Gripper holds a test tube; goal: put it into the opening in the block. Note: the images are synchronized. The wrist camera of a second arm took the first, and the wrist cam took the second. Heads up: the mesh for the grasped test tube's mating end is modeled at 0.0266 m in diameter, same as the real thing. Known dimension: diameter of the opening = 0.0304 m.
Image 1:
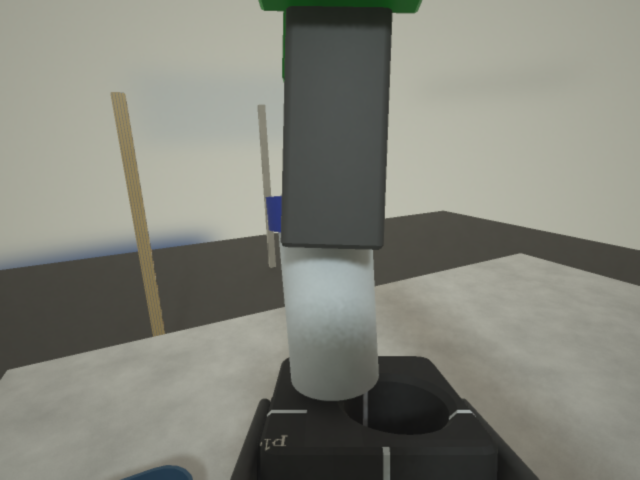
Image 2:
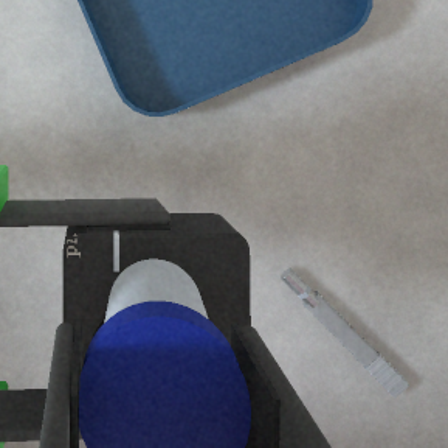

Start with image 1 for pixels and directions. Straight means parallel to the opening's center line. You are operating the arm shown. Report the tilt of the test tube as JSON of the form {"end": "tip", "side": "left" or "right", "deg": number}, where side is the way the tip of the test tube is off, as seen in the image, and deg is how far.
{"end": "tip", "side": "right", "deg": 3}
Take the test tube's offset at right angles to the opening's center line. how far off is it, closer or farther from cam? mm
farther, 1.6 mm
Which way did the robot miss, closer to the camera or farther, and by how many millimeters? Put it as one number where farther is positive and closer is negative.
+1.6 mm
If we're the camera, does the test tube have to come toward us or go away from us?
toward us
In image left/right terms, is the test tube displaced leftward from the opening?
Yes
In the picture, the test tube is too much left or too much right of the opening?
Too much left
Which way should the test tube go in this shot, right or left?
It should go right.
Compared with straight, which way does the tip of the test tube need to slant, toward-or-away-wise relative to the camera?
Toward the camera
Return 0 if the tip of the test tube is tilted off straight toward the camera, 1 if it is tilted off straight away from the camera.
1
